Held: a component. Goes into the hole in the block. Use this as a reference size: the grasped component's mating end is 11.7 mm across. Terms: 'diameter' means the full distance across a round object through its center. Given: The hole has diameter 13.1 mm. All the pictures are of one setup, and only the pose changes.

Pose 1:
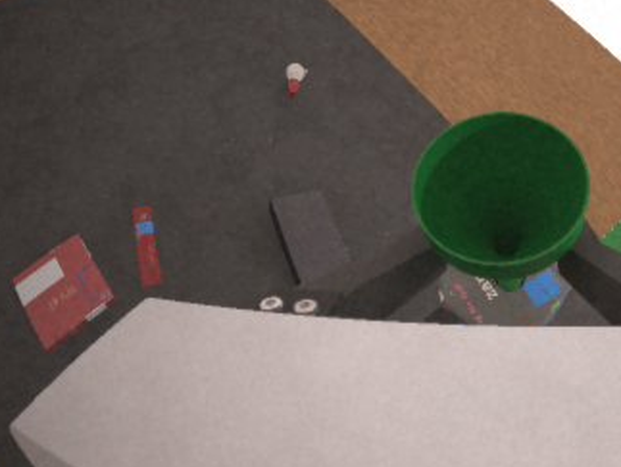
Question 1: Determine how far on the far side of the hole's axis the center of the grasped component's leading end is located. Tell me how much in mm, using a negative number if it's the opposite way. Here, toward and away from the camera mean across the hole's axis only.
-3.1
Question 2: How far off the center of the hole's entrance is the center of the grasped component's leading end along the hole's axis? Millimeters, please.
2.9 mm

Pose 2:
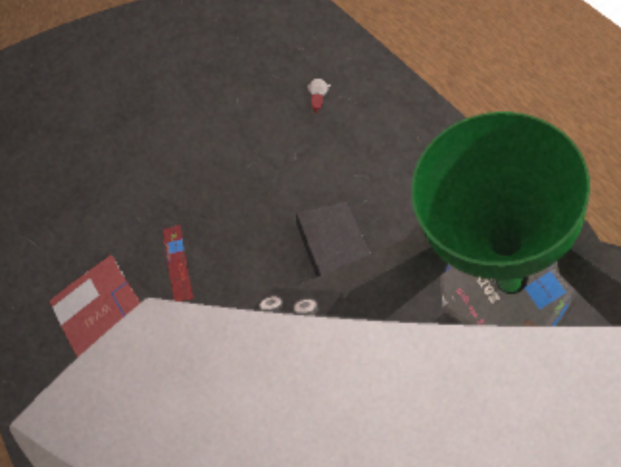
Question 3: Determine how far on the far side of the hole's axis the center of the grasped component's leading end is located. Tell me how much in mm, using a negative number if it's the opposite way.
-0.9
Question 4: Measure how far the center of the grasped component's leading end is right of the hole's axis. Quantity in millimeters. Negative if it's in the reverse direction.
-1.1
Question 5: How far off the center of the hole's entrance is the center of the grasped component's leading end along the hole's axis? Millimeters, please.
0.4 mm

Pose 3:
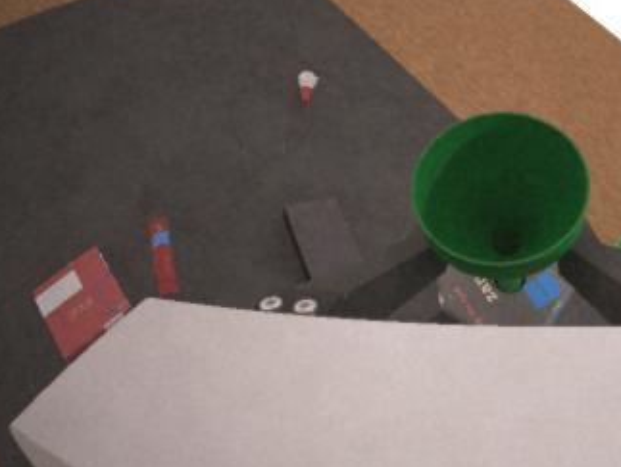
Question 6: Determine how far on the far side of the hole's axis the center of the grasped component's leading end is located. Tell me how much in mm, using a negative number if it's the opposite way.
-1.5
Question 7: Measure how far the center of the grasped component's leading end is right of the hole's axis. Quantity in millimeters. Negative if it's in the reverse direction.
-0.1
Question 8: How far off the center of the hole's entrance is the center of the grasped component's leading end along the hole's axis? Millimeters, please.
0.4 mm

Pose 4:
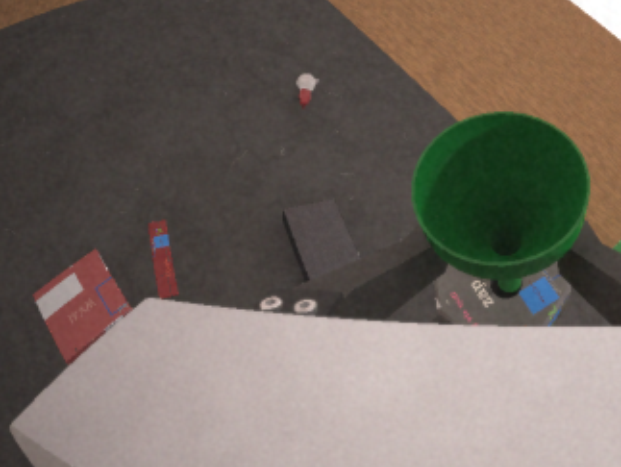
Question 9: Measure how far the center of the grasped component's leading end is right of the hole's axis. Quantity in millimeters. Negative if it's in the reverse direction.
1.6
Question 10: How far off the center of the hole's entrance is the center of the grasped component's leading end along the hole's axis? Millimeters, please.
2.6 mm

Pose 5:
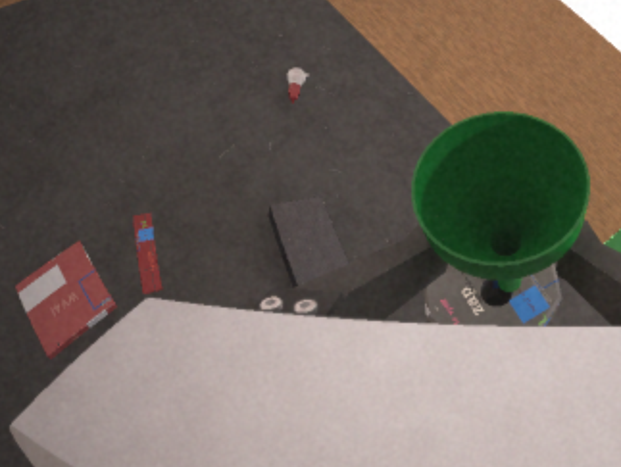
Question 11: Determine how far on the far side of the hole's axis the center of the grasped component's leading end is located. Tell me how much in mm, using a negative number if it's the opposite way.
3.4
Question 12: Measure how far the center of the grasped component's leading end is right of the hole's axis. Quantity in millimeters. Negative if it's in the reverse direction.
5.3
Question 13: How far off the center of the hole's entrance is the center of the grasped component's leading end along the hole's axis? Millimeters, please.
Can't tell exactly at this size: about 0 to 6 mm. A closer look would settle it.

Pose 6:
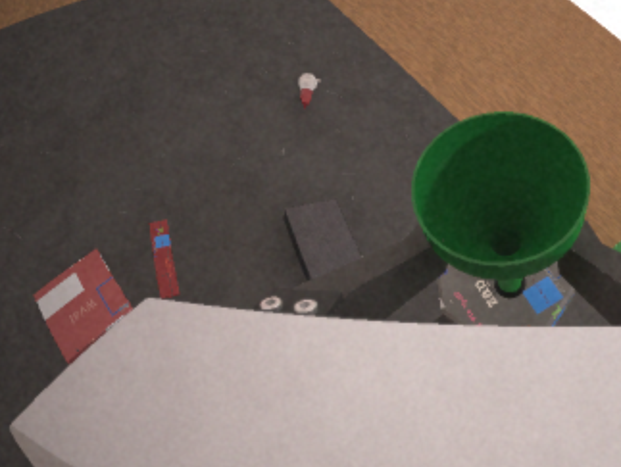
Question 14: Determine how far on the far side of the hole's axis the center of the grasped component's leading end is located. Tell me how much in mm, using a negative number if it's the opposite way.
0.0
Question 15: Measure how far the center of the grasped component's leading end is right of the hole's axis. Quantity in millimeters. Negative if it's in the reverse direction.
0.0
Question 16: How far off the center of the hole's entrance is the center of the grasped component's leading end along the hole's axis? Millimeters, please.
2.4 mm

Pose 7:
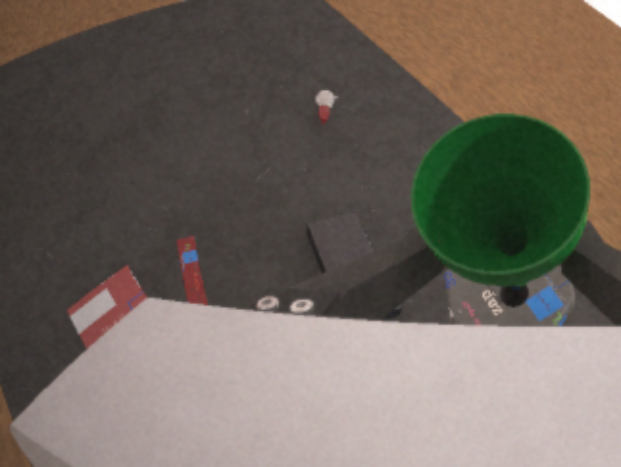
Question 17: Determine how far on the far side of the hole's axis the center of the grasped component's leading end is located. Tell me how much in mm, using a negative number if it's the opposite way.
1.2
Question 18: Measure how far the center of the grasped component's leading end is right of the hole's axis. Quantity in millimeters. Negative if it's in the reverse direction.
4.1
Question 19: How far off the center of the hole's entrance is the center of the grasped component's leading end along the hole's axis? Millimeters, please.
Can't tell exactly at this size: about 0 to 20 mm. A closer look would settle it.

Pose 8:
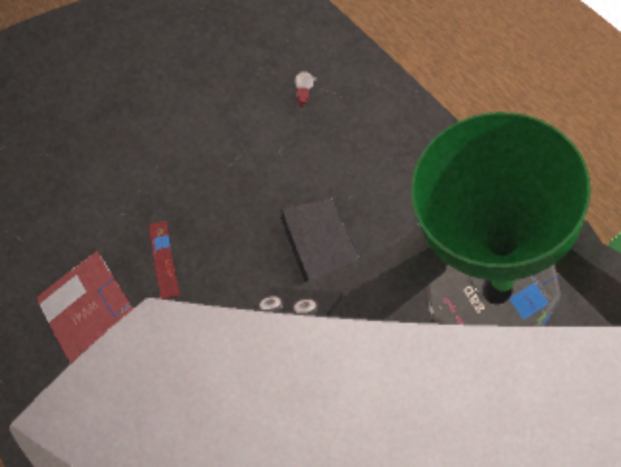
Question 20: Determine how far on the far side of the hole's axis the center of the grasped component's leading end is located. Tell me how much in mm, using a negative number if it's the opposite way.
0.9
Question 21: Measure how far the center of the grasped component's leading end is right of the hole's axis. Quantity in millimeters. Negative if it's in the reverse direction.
3.2
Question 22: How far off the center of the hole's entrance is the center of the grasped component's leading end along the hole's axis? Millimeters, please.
Can't tell exactly at this size: about 0 to 12 mm. A closer look would settle it.
